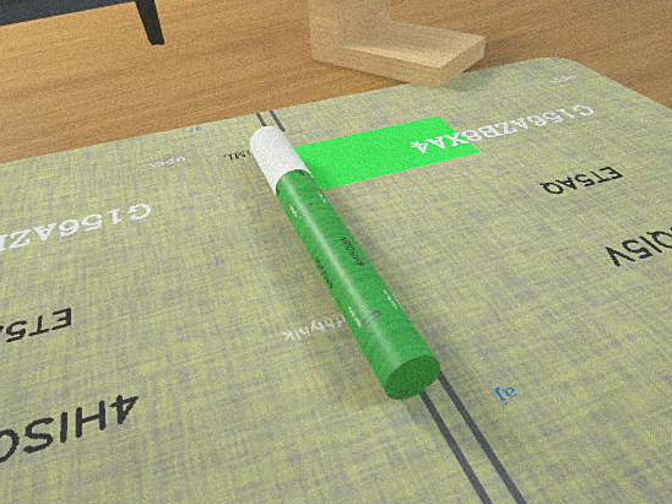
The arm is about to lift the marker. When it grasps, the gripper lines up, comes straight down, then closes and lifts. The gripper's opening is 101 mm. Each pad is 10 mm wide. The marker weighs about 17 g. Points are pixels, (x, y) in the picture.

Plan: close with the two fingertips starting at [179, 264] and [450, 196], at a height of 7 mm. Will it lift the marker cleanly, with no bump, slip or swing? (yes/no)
yes
